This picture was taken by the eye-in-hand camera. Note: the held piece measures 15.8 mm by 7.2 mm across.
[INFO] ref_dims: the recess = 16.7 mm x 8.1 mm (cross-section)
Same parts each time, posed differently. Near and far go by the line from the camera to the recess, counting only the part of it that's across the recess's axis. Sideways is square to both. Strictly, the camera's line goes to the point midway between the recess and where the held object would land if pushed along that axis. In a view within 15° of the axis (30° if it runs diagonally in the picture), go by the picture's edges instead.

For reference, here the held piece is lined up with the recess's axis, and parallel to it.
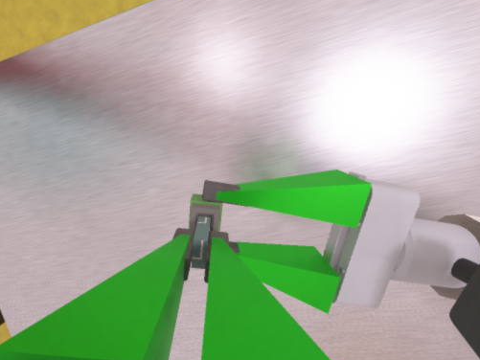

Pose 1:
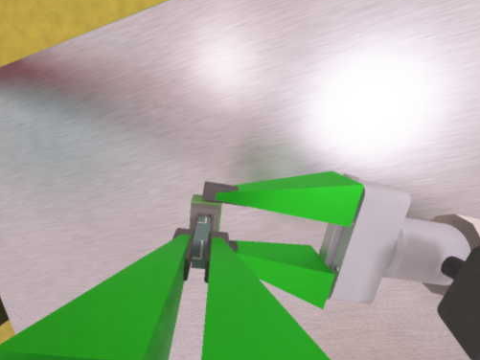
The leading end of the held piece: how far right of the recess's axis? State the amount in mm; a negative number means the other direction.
0
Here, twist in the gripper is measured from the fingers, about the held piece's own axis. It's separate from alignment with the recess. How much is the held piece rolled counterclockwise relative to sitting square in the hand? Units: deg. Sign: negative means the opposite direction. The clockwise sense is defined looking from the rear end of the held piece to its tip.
0.0
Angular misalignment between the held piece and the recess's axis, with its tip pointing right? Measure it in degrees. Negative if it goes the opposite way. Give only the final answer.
0.1
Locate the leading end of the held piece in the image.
[203, 229]
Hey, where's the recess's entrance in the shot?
[203, 227]
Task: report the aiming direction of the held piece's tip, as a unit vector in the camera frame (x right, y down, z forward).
[0.02, -0.26, 0.97]

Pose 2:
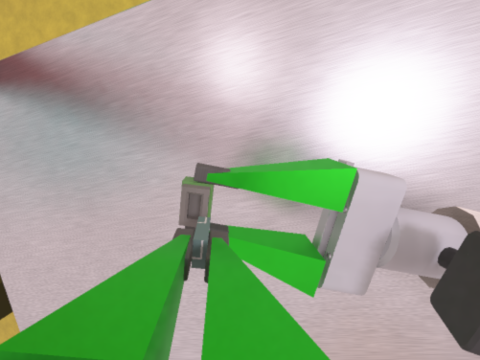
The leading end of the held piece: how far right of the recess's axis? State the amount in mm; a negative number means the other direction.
10
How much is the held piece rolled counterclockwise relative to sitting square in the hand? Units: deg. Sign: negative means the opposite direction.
0.0
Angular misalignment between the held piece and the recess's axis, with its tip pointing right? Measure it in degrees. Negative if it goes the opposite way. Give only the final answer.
-2.6
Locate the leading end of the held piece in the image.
[203, 229]
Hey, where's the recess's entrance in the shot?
[193, 207]
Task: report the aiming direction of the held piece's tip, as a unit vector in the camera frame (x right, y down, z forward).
[0.02, -0.26, 0.97]

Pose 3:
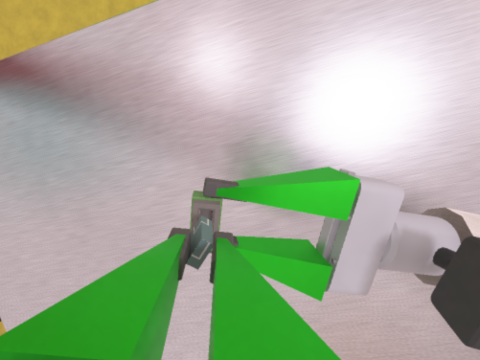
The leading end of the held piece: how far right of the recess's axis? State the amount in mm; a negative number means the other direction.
-3
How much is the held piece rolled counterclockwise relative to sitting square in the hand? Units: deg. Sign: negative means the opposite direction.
-25.8
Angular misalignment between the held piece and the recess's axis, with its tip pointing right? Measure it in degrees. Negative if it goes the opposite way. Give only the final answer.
-2.9
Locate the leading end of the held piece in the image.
[200, 228]
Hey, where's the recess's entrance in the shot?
[205, 222]
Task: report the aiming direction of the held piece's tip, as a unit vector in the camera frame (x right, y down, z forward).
[-0.06, -0.27, 0.96]

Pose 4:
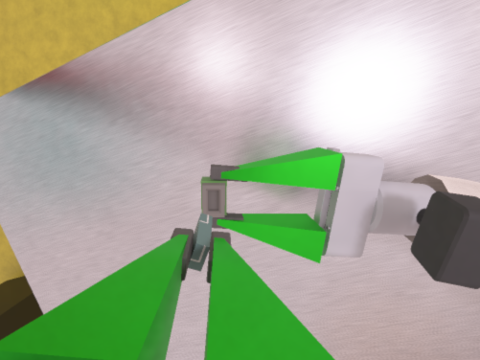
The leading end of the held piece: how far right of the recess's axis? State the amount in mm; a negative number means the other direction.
-5
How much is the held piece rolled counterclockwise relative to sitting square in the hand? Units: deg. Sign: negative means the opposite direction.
-13.5
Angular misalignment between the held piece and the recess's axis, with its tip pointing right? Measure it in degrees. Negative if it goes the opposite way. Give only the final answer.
-1.3
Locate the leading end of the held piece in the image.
[202, 225]
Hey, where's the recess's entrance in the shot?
[213, 201]
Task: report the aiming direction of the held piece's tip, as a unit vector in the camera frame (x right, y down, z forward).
[0.02, -0.40, 0.92]
